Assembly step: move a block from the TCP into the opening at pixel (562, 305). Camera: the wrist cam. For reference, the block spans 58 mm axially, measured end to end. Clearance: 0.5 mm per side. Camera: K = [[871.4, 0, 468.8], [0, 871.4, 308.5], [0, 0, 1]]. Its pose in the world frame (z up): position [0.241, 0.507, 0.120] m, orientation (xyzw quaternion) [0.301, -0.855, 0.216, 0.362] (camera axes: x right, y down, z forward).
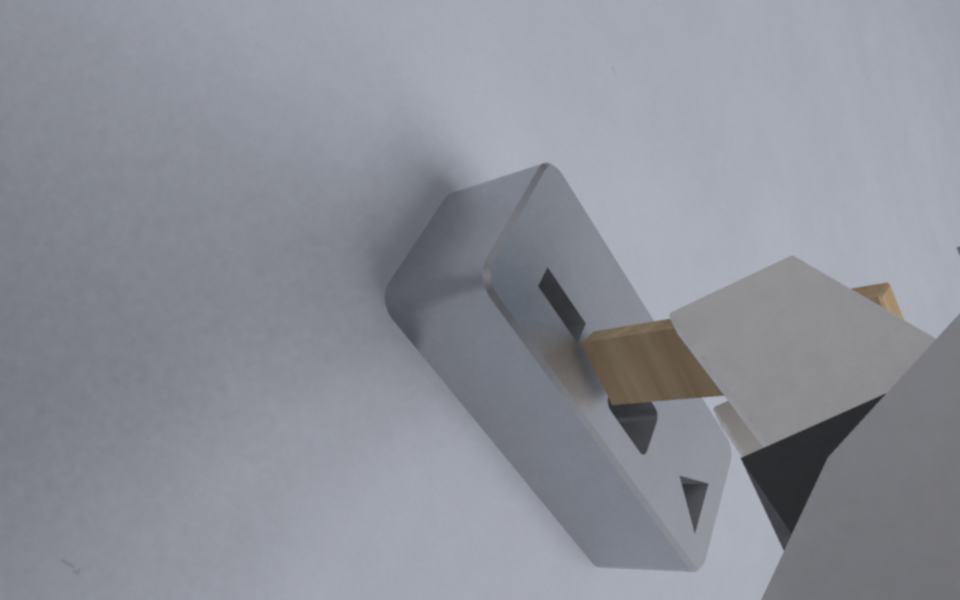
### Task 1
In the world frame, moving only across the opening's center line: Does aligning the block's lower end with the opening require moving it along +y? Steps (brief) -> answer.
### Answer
Move toward the bottom of the picture ≈ -13.2 mm, along [-0.72, 0.69, 0.00]
Move to the far side ≈ -7.2 mm, along [-0.69, -0.72, 0.00]
y: -13.2 × 0.69 + -7.2 × -0.72 = -3.9 mm
Answer: No
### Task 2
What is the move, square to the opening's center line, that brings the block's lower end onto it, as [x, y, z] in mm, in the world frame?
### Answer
[14.5, -3.9, 0.0]
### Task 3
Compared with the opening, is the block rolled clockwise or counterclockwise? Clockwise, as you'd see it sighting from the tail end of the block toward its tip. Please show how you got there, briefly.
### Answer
Across its tip, its midline runs from (585, 337) to (616, 398)
Matched to the opening, that would run from (581, 343) to (620, 392)
So it's rolled about 16° clockwise
Answer: Clockwise
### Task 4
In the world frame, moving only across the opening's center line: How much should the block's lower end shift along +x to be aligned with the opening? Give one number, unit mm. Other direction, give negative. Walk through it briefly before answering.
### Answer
Move toward the bottom of the picture ≈ -13.2 mm, along [-0.72, 0.69, 0.00]
Move to the far side ≈ -7.2 mm, along [-0.69, -0.72, 0.00]
x: -13.2 × -0.72 + -7.2 × -0.69 = 14.5 mm
Answer: 14.5
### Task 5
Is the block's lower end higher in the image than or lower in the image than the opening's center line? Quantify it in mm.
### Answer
Lower, 13.2 mm
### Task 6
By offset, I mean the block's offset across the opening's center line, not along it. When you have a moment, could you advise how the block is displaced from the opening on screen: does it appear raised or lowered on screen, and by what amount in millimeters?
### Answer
Lowered, 13.2 mm
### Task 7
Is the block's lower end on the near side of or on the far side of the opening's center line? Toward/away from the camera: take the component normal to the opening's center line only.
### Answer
Far side
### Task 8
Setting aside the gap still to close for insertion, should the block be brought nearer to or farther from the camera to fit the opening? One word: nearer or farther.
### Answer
nearer
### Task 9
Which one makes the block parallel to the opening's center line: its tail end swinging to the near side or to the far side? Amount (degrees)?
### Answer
Far side, 8°
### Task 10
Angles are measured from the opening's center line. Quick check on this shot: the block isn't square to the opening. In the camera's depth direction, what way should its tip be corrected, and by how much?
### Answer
Toward the camera, 8°
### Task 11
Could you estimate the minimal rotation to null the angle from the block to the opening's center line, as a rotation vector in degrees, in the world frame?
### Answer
[6, -6, 0]
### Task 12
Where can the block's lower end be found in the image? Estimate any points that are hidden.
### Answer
(601, 368)
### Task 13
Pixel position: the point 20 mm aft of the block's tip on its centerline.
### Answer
(686, 357)
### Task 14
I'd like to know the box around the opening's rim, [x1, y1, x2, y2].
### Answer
[537, 266, 586, 343]
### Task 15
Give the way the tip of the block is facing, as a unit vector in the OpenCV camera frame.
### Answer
[-0.65, 0.14, 0.75]
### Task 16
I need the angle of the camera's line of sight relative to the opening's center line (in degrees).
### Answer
56°
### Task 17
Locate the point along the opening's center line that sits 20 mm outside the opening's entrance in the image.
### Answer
(655, 287)
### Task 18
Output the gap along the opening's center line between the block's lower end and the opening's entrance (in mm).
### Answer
1.7 mm
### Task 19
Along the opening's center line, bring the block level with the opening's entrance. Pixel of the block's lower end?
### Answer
(594, 369)
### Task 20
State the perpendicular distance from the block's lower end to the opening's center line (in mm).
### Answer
15.0 mm
